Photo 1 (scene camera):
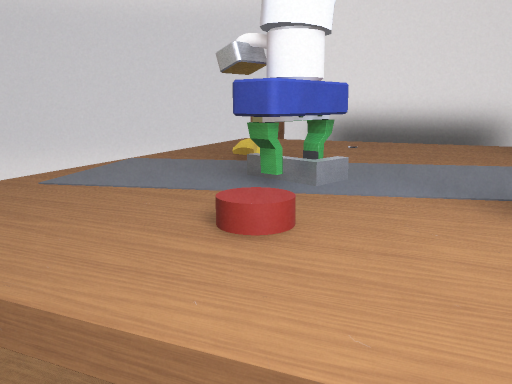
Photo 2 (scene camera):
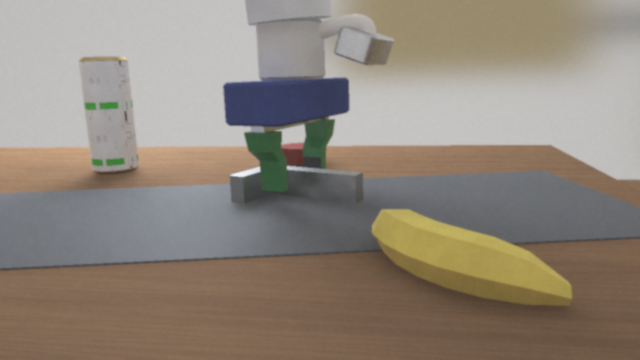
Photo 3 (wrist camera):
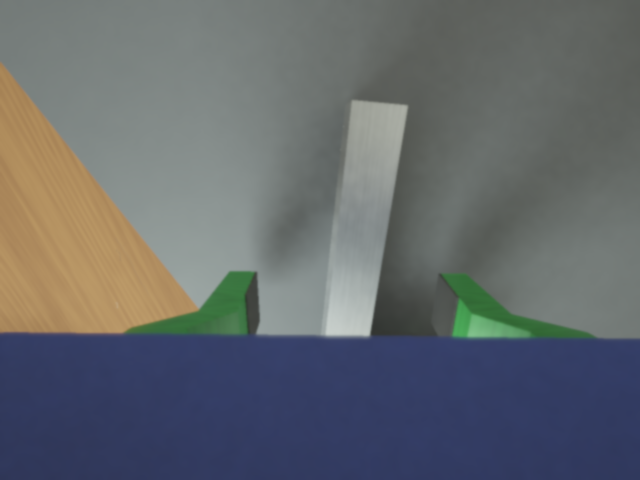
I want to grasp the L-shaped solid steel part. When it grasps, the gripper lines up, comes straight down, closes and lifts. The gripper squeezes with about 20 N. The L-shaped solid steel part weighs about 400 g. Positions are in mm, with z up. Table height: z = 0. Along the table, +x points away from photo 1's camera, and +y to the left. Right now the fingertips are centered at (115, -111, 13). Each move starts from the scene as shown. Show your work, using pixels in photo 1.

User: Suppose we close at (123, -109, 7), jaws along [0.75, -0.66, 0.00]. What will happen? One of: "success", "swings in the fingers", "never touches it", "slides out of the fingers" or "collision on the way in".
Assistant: Open fingertips: (272, 176) and (307, 169)
Their height above the table: 7 mm
Way in: clear.
The fingers overlap it by 17 mm from their tips.
Width at the pads: 15 mm
Once gripped, the pads press on it head-on.
Weight: about 400 g
Center of mass: (297, 168), 9 mm horizontally from the middle of where it's gripped
The pads can hold that.
Answer: success

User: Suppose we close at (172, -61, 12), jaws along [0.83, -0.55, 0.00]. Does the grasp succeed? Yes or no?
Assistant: Open fingertips: (231, 166) and (262, 160)
Their height above the table: 12 mm
Way in: clear.
The fingers overlap it by 13 mm from their tips.
They meet a corner or a slope.
That's too steep for friction to hold.
Answer: No

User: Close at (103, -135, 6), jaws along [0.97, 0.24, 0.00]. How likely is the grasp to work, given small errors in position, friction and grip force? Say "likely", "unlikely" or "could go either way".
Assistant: Open fingertips: (306, 172) and (329, 182)
Their height above the table: 6 mm
Way in: clear.
The fingers overlap it by 18 mm from their tips.
Width at the pads: 32 mm
Once gripped, the pads press on it about 15° from head-on.
Weight: about 400 g
Center of mass: (297, 168), 29 mm horizontally from the middle of where it's gripped
The pads can hold that.
Answer: likely

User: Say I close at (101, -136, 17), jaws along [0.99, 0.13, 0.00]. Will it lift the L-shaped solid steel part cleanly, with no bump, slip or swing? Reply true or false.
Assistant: Open fingertips: (311, 162) and (328, 171)
Their height above the table: 17 mm
Way in: clear.
The fingers overlap it by 7 mm from their tips.
Width at the pads: 31 mm
Once gripped, the pads press on it about 15° from head-on.
Weight: about 400 g
Center of mass: (297, 168), 30 mm horizontally from the middle of where it's gripped
The pads can hold that.
Answer: true

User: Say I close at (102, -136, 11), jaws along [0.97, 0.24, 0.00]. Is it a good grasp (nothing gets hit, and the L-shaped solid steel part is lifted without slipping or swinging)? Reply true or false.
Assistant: Open fingertips: (307, 168) and (331, 178)
Their height above the table: 11 mm
Way in: clear.
The fingers overlap it by 14 mm from their tips.
Width at the pads: 30 mm
Once gripped, the pads press on it about 15° from head-on.
Weight: about 400 g
Center of mass: (297, 168), 29 mm horizontally from the middle of where it's gripped
The pads can hold that.
Answer: true
